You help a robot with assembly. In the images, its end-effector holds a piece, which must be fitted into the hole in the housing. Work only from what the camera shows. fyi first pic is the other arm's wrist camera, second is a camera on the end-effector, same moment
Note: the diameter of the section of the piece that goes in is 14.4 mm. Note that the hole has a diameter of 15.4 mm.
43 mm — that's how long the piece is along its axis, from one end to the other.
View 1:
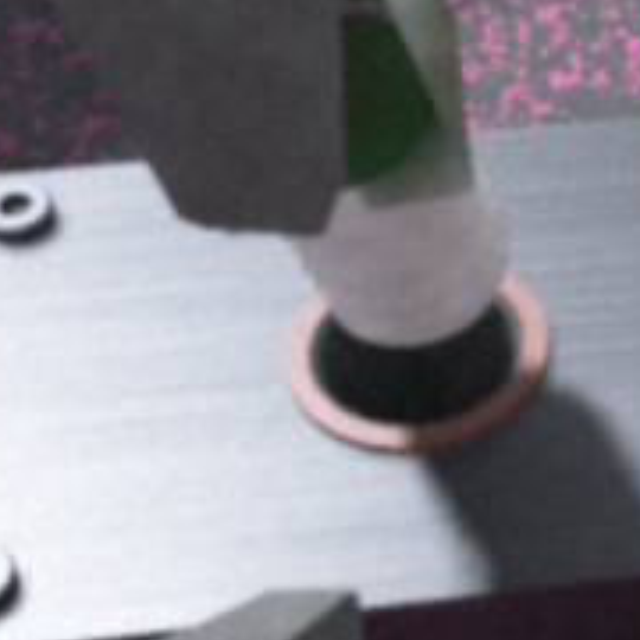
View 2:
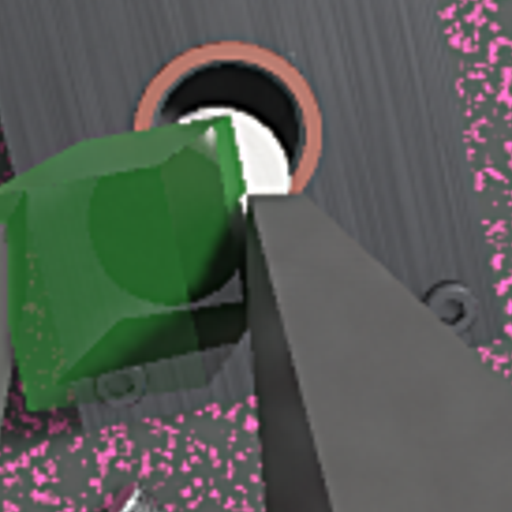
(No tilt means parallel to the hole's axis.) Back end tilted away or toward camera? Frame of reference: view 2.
toward
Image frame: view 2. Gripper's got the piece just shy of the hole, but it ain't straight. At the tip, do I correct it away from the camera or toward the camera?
Toward
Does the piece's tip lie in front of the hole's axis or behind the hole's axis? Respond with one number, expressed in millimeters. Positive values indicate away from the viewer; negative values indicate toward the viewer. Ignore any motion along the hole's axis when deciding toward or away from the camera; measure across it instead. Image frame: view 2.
1
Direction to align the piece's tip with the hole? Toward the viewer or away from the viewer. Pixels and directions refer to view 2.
Toward
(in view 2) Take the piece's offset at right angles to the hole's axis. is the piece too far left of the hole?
yes
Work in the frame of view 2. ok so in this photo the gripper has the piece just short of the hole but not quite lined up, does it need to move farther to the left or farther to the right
farther to the right
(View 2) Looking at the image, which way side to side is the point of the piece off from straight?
Right
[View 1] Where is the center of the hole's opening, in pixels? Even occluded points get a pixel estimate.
(416, 346)
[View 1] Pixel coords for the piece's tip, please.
(416, 263)
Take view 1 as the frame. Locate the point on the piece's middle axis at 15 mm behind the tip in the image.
(358, 153)
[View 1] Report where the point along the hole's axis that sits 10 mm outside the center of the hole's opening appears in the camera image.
(399, 256)
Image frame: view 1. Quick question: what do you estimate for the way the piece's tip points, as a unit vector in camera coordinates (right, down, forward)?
[0.10, 0.46, 0.89]
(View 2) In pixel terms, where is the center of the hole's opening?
(228, 135)
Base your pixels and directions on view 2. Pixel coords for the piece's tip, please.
(219, 178)
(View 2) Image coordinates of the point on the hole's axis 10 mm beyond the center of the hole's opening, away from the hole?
(231, 161)
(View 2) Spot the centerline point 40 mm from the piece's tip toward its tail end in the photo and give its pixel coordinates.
(104, 280)
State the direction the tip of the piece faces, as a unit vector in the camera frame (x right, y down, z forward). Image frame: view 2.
[0.25, -0.11, 0.96]
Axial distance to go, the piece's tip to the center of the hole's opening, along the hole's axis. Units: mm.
11 mm
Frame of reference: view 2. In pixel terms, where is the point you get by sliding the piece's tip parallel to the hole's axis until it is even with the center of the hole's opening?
(216, 149)
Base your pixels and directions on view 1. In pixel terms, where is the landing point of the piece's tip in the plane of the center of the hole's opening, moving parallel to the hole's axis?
(433, 358)
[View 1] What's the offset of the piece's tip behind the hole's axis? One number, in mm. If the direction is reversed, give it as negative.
-2
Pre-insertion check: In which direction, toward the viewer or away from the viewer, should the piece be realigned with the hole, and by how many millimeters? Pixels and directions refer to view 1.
Away from the viewer, 2 mm
